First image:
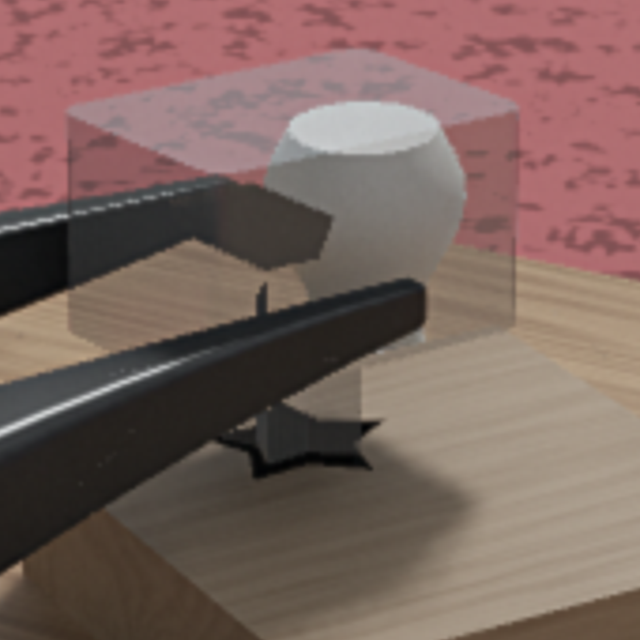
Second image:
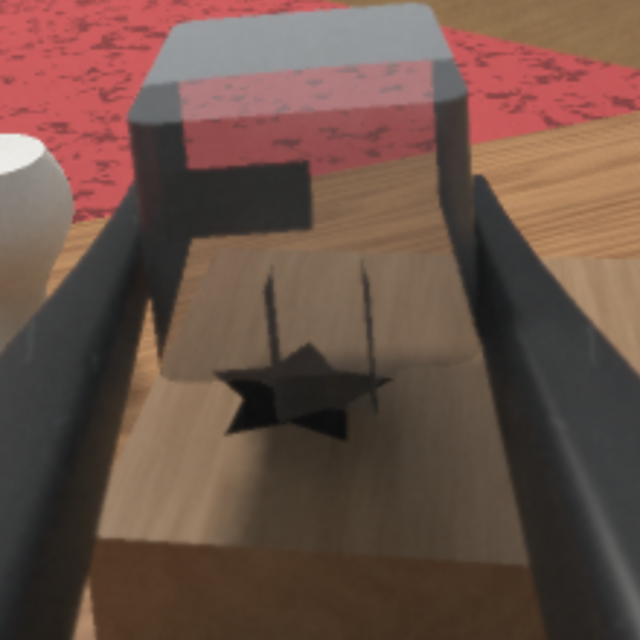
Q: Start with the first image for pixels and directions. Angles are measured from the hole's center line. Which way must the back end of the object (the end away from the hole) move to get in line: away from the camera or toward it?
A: Toward it
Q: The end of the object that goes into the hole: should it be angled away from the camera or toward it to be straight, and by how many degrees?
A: Away from the camera, 3.5°
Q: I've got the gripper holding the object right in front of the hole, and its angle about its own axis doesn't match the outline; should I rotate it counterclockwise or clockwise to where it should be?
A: Rotate it 7.5° clockwise.
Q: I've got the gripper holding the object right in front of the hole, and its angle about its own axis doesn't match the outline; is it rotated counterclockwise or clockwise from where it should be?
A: It's rotated 7.5° counterclockwise from where it should be.
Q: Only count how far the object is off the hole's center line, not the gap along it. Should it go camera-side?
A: No.
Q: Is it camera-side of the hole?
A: Yes.
